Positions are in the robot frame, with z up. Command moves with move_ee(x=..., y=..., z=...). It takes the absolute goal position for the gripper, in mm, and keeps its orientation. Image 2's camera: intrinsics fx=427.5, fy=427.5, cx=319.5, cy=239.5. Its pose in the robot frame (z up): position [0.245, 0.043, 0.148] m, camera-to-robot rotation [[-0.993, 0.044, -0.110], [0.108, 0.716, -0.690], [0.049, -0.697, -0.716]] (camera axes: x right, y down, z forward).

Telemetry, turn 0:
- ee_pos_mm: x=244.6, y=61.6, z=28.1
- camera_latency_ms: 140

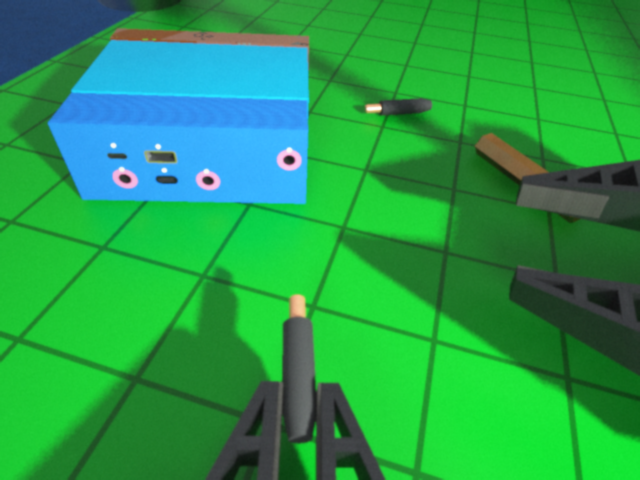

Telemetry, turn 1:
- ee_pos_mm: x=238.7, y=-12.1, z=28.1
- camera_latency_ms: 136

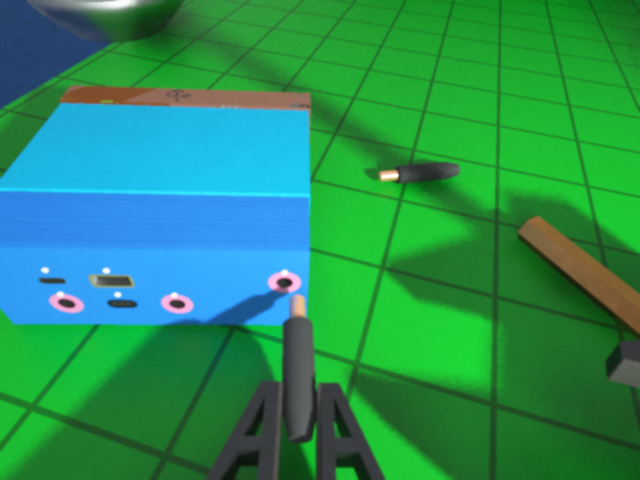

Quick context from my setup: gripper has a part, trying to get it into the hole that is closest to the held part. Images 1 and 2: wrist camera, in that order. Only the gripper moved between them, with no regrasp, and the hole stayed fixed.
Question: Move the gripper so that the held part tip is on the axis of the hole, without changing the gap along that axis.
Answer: move_ee(x=243.1, y=-12.5, z=28.3)
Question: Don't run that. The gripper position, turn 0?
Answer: x=244.6, y=61.6, z=28.1
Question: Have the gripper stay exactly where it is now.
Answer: move_ee(x=238.7, y=-12.1, z=28.1)
